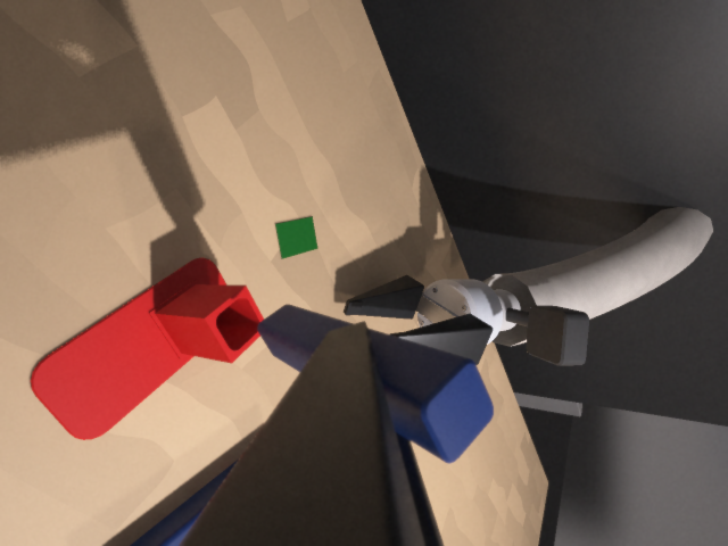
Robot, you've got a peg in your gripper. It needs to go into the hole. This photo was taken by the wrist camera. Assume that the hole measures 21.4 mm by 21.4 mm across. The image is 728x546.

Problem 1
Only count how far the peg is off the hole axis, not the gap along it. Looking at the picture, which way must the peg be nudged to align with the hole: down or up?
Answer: Up
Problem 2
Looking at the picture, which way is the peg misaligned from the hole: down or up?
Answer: Down
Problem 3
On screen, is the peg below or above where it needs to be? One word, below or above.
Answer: below
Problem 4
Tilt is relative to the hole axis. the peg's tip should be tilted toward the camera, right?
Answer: yes
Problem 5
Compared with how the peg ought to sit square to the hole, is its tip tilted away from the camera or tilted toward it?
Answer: Away from the camera
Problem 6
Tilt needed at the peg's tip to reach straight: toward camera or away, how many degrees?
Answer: Toward, 19°
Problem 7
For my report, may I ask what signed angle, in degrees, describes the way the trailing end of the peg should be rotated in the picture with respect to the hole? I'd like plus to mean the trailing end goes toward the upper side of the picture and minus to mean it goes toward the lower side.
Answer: +7°
